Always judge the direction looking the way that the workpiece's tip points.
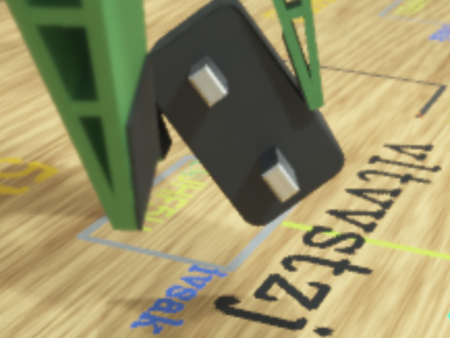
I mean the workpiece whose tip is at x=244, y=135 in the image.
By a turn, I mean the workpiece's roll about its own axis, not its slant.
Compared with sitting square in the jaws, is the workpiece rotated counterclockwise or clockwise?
clockwise

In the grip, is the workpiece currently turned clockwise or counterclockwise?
clockwise
